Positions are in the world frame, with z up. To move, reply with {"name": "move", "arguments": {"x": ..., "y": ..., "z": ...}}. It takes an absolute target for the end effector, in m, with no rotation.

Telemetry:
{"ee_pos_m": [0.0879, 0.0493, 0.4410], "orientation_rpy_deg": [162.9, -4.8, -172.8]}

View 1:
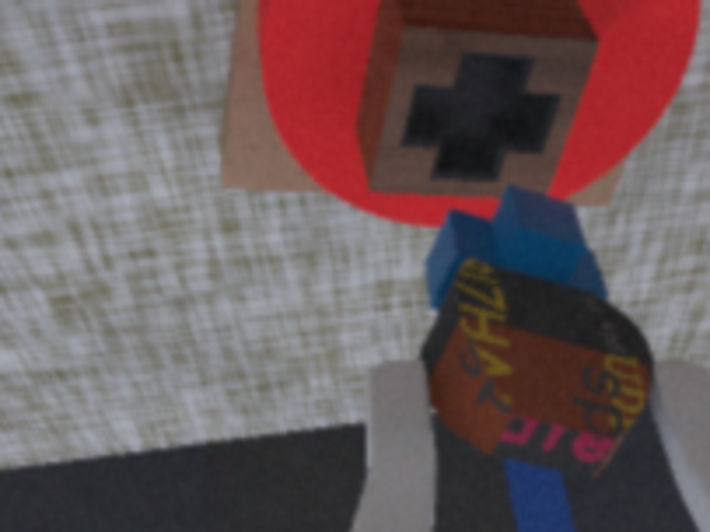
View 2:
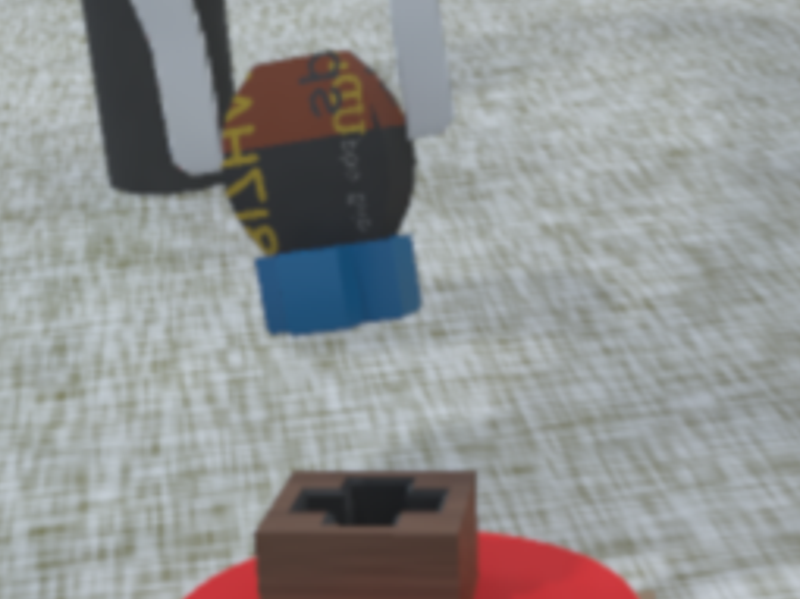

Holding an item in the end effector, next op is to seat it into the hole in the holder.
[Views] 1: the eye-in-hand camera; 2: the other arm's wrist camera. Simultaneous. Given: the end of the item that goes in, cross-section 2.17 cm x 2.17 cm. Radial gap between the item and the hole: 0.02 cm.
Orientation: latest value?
[162.9, -4.8, -172.8]
